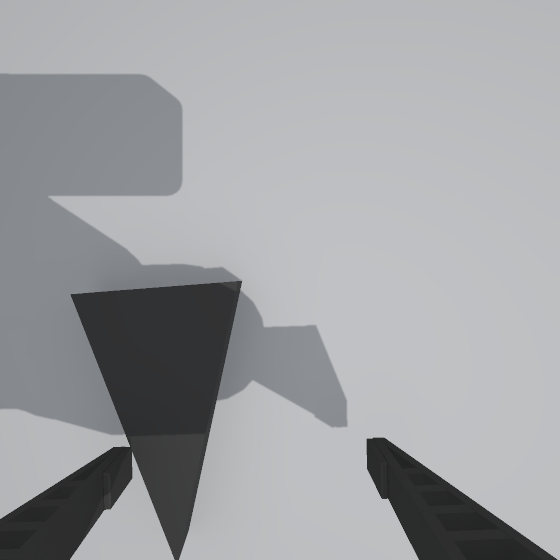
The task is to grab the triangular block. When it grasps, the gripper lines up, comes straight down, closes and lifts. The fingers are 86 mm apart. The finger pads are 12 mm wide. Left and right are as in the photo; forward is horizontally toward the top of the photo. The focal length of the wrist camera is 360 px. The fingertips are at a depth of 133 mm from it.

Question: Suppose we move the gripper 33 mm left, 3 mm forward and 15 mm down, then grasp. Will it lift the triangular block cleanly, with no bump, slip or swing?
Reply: Yes

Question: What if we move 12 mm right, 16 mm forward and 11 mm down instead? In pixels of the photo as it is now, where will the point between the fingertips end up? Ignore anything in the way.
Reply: (281, 404)

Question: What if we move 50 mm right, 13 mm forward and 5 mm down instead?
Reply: (379, 416)

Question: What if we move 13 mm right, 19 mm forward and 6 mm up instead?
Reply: (284, 412)

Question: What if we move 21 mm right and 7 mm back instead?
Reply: (305, 477)

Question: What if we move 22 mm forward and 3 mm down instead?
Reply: (250, 395)
